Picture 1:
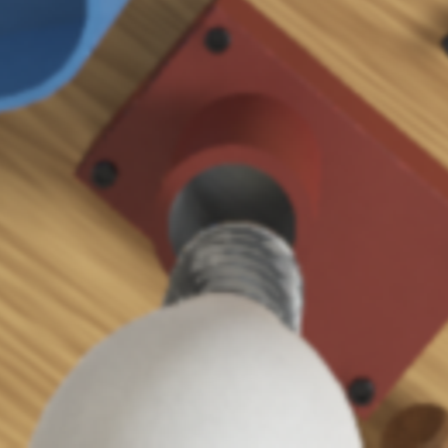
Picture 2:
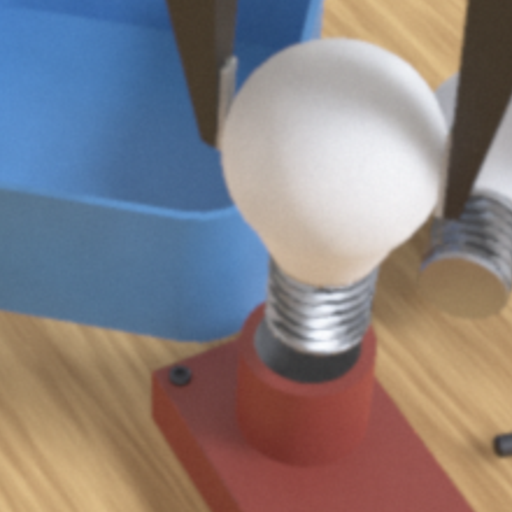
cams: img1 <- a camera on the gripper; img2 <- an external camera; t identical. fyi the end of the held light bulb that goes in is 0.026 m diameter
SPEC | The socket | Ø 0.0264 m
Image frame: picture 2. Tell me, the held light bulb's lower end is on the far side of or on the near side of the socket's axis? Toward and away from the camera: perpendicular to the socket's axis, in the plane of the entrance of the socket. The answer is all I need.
Near side

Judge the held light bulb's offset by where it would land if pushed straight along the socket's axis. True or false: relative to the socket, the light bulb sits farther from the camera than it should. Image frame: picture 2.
False

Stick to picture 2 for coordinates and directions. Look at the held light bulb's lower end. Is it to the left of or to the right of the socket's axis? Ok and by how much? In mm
Right, 1.6 mm

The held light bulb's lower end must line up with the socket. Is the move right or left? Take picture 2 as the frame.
Left

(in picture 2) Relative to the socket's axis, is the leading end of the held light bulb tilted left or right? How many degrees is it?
Left, 0.3°
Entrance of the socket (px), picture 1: x=232, y=227
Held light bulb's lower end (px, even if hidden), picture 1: x=237, y=284
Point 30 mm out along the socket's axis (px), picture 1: x=212, y=311
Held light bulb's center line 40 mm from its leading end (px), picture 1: x=208, y=425
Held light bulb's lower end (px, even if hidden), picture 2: x=317, y=315
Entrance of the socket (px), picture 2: x=308, y=342
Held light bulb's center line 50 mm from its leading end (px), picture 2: x=332, y=171
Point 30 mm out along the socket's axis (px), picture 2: x=316, y=260
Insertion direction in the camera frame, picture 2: [0.00, 0.71, 0.71]
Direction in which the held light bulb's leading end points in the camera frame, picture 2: [0.00, 0.71, 0.71]
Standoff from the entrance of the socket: 15.0 mm
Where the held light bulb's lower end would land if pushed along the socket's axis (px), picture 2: x=313, y=355
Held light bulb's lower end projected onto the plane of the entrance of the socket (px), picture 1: x=245, y=244
